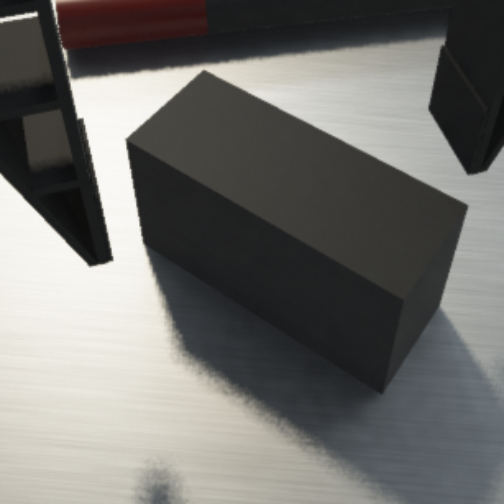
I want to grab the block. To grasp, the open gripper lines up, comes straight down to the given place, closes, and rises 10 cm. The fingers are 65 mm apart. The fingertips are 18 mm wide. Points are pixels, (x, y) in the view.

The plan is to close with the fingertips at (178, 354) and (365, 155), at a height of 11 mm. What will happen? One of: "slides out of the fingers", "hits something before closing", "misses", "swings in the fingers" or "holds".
holds
